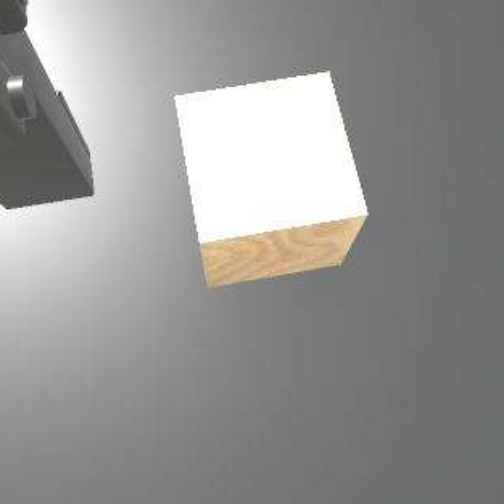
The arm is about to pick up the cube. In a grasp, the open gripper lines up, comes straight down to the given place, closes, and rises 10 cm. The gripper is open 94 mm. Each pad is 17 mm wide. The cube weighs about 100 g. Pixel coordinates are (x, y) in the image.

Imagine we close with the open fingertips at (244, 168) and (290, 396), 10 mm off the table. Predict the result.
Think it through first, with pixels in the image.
Way in: a finger hits the cube at (222, 110).
Answer: A finger hits the cube on the way in.
